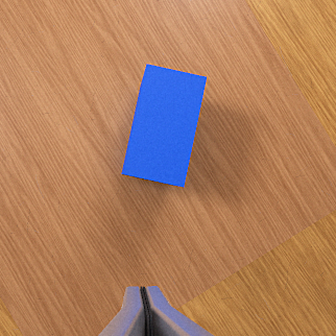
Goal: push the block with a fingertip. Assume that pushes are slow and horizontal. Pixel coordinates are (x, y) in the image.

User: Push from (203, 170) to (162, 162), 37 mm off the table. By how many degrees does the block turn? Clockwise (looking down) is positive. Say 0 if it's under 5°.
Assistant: 28

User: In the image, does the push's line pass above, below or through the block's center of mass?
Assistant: Below it

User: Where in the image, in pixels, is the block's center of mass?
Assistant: (159, 130)

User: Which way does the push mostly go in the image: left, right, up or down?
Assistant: left
